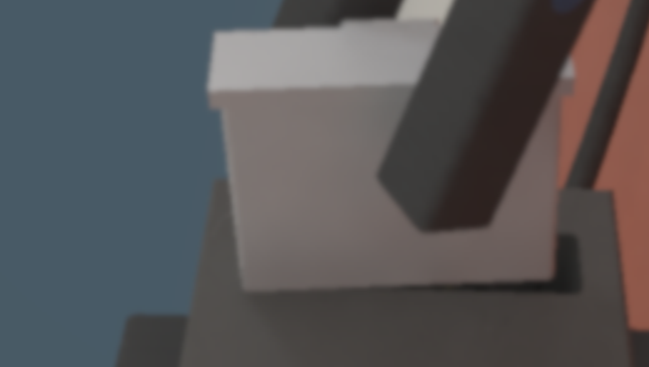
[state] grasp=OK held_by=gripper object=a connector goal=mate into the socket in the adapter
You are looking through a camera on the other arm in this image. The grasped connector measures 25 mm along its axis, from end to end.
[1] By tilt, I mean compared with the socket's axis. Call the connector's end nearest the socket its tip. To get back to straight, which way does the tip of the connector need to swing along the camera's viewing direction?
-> Away from the camera
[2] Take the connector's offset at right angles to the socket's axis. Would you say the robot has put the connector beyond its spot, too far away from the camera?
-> No
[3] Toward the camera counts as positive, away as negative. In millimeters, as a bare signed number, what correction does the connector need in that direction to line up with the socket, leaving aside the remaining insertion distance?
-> -0.6
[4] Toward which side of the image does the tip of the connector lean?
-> Right
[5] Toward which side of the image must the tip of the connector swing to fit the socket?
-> Left
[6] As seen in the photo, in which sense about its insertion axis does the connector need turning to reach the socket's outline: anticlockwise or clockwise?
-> clockwise
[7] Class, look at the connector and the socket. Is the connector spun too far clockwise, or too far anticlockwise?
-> anticlockwise
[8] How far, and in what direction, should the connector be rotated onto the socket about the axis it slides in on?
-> 3 degrees clockwise
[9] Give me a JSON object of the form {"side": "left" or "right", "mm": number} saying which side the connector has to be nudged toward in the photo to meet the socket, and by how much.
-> {"side": "right", "mm": 2.8}
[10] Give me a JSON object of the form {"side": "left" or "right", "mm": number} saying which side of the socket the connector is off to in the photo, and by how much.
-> {"side": "left", "mm": 2.8}
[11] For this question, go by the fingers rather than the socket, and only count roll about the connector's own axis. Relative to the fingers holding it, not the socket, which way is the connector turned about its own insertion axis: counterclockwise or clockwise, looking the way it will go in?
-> Clockwise
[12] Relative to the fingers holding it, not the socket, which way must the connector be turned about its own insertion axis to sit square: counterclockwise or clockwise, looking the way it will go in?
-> Counterclockwise
